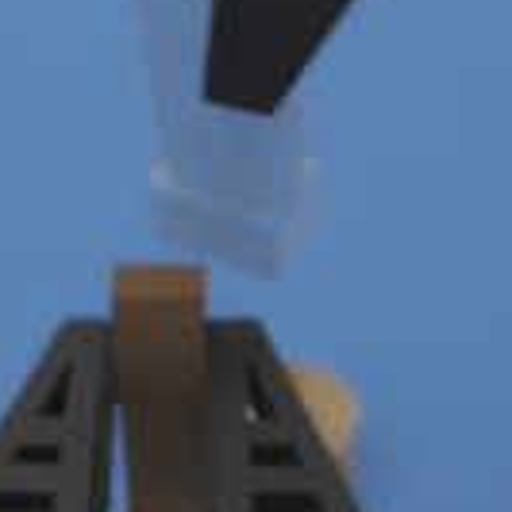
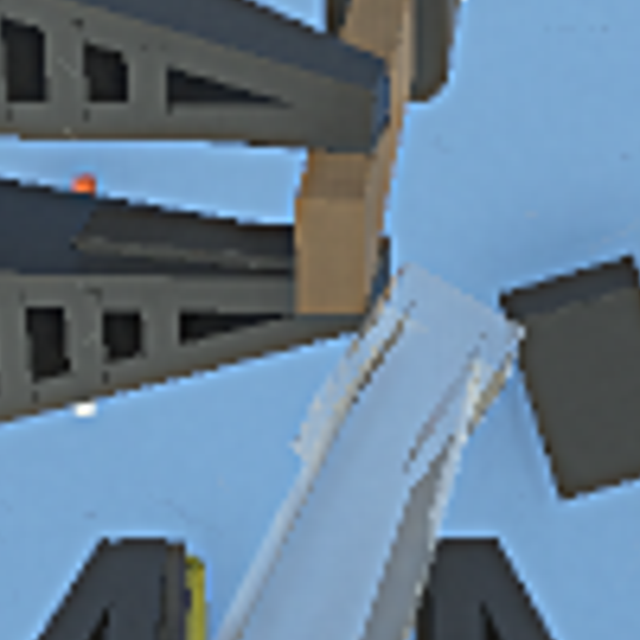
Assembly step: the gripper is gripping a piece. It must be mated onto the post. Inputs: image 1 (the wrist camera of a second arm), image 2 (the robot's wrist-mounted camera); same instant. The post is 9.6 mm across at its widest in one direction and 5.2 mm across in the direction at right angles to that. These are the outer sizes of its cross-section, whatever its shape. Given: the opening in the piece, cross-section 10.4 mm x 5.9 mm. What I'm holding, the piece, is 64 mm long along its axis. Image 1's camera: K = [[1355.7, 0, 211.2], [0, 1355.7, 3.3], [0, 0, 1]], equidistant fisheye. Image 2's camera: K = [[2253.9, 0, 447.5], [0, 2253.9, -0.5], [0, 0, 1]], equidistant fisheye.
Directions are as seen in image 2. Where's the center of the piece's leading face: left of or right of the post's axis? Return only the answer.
right
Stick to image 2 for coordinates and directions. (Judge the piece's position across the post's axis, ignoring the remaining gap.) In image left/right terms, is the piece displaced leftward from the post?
No
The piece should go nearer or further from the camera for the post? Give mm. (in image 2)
Nearer, 6.9 mm.
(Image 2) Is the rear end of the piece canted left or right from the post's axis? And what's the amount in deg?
left, 6°
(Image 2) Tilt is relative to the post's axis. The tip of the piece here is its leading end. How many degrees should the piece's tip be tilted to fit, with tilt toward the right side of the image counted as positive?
-6°
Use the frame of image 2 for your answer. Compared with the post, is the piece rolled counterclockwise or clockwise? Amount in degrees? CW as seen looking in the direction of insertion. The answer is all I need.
clockwise, 30°
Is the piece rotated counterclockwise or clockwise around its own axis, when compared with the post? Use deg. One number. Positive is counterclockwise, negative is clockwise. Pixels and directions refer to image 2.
-30
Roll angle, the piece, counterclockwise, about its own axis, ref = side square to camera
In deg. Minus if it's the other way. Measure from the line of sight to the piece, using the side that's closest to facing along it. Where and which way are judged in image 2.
-11
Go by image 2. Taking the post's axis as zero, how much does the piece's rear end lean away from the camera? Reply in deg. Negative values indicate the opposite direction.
-2
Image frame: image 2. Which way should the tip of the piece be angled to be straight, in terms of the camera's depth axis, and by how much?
Toward the camera, 2°
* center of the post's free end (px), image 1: (158, 280)
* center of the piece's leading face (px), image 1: (237, 229)
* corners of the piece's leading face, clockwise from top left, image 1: (201, 177), (322, 218), (277, 285), (152, 238)
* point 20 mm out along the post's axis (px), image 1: (151, 122)
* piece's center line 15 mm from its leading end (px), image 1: (229, 123)
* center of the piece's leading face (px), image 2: (417, 364)
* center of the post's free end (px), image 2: (330, 257)
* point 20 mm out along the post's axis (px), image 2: (298, 397)
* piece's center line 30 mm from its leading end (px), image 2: (334, 573)
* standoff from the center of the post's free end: 1.3 mm
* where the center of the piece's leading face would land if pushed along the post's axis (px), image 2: (418, 355)
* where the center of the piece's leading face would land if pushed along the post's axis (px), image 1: (237, 238)
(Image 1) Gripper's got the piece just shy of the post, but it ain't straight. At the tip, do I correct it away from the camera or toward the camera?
Toward
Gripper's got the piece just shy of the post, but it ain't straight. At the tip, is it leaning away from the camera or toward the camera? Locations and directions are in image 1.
Away
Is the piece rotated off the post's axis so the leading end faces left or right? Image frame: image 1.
right
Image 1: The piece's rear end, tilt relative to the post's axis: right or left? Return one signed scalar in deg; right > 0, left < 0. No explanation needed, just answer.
-4
